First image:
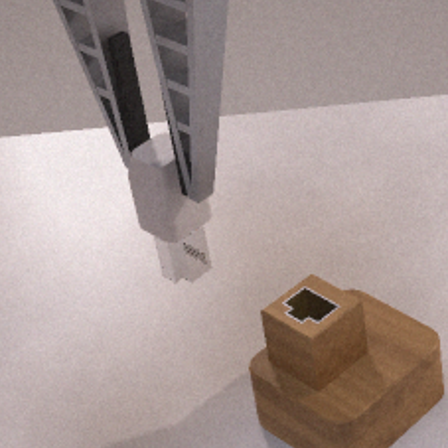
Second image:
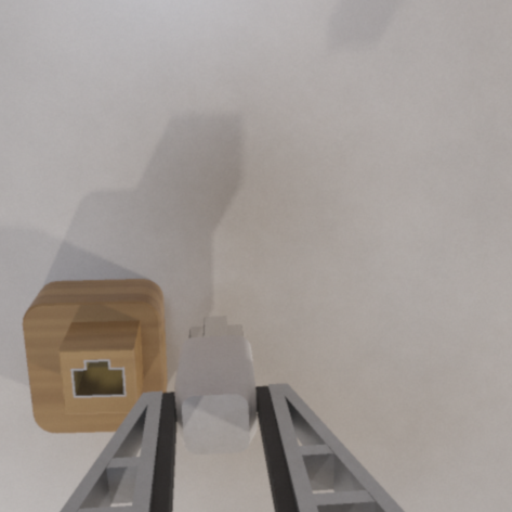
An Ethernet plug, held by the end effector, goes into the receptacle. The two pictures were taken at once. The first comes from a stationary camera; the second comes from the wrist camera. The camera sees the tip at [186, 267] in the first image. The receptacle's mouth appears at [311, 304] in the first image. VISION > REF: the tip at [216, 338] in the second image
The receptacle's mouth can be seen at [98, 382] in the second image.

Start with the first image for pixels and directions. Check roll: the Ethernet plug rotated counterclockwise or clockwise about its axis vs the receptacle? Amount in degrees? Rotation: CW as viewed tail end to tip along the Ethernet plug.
2 degrees counterclockwise
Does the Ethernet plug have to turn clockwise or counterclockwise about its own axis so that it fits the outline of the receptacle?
clockwise
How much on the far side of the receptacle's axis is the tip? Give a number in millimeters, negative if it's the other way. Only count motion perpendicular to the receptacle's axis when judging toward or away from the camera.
+15.2
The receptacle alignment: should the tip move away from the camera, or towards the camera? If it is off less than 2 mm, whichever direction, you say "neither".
towards
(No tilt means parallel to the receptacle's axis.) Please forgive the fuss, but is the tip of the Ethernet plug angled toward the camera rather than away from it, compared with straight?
No
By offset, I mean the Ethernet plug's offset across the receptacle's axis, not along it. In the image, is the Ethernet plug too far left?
Yes
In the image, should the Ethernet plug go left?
No
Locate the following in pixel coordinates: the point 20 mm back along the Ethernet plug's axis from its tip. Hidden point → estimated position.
[173, 205]
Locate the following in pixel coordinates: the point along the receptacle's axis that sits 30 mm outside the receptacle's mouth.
[296, 207]
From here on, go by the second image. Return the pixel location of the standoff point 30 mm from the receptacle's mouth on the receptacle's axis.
[76, 456]
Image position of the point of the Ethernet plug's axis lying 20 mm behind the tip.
[216, 379]
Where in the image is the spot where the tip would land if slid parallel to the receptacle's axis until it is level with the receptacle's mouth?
[215, 324]
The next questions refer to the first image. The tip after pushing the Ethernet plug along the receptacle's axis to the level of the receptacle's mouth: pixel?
[191, 292]
